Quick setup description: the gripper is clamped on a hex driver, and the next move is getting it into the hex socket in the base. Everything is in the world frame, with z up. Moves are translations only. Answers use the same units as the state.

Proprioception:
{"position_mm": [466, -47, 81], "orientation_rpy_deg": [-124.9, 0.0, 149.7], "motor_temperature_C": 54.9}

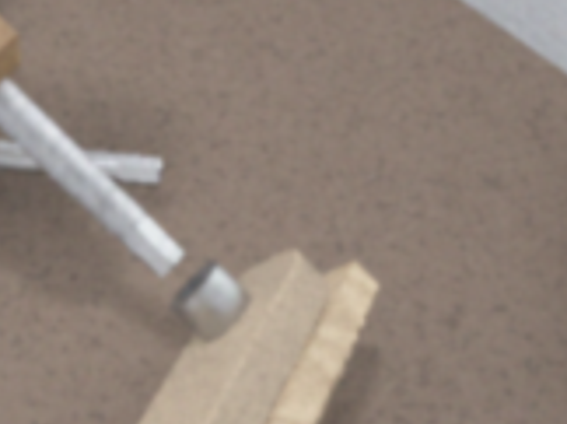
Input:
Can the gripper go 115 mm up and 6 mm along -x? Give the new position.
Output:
[460, -47, 196]
